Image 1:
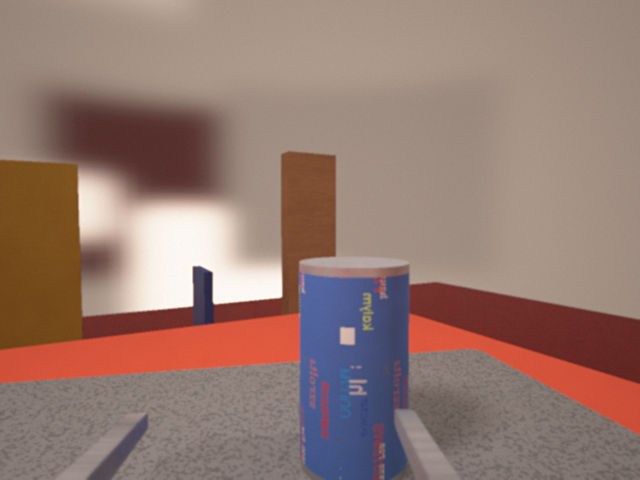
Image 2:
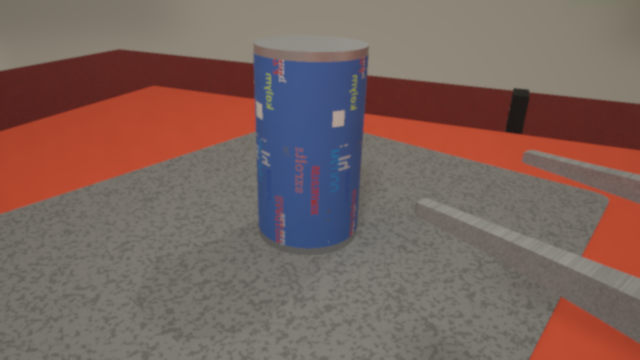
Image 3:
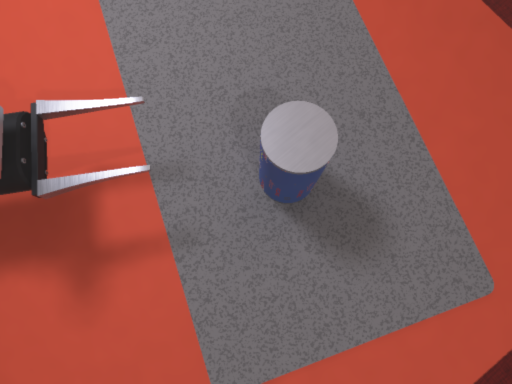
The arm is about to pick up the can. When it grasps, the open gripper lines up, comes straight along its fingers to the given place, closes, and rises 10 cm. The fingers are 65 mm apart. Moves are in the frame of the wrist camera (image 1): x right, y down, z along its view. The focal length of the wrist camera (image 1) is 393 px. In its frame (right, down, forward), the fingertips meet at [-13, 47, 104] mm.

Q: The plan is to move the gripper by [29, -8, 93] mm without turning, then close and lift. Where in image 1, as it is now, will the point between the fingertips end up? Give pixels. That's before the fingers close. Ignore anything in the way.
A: [353, 318]

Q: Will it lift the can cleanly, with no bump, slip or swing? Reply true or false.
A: false
